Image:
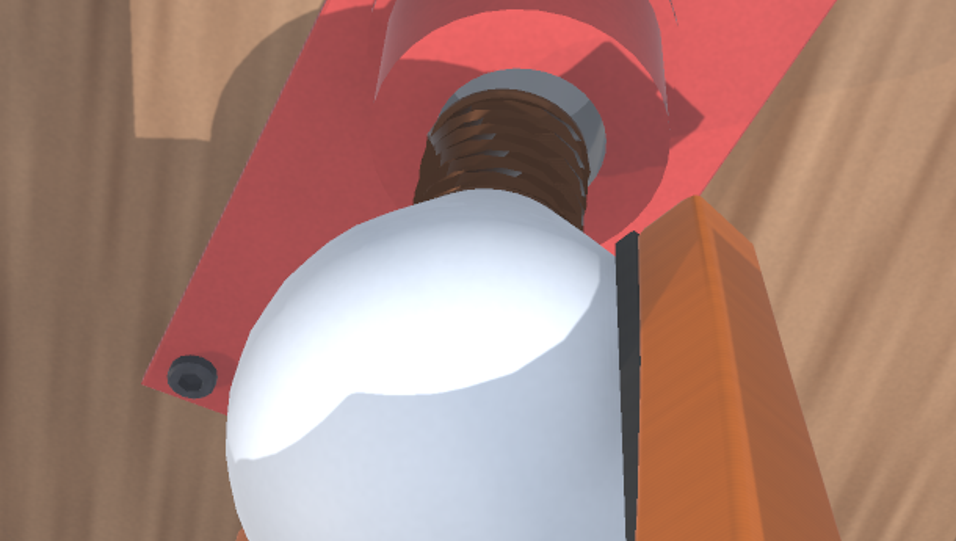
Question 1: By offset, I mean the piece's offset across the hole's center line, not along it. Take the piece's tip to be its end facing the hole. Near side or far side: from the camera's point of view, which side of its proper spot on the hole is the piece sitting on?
Near side
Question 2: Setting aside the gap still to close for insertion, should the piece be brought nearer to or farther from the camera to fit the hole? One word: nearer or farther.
farther
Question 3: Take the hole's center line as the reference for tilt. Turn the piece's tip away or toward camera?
away
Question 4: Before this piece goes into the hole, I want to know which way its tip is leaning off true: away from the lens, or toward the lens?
Toward the lens
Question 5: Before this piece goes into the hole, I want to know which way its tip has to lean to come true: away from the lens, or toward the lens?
Away from the lens
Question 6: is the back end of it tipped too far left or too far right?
left
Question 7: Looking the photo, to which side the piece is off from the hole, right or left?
Left
